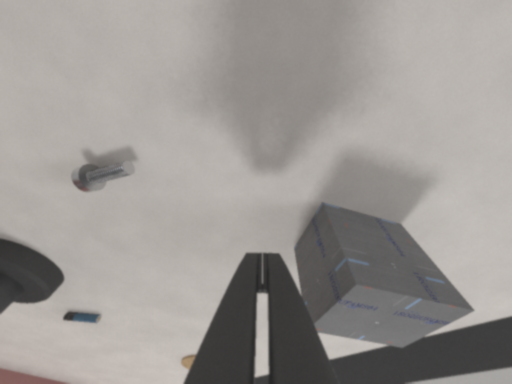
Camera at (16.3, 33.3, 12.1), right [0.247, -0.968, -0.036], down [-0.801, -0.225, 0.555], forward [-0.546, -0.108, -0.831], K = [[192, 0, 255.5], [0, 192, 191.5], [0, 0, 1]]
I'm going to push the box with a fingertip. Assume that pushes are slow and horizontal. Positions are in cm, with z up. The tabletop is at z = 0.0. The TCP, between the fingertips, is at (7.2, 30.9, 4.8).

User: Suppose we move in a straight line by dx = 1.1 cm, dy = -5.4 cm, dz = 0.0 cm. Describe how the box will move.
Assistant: It slides, and turns clockwise by about 25° (seen from above).

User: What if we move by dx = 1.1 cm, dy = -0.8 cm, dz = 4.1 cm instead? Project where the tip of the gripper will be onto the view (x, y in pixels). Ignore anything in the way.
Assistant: (290, 329)

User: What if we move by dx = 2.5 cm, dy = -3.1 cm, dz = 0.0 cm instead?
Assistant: (331, 236)
